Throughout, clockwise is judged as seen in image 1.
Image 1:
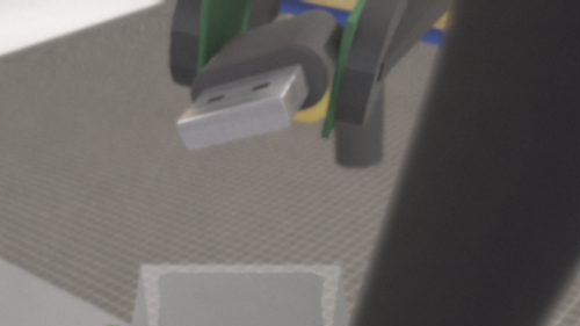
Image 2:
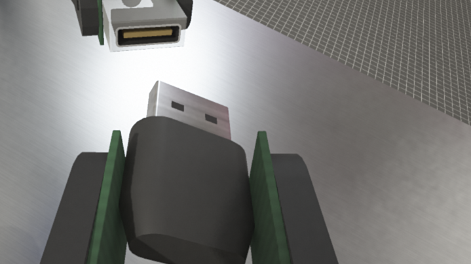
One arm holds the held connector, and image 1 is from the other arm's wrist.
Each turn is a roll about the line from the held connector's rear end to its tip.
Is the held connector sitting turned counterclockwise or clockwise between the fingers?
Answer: Counterclockwise
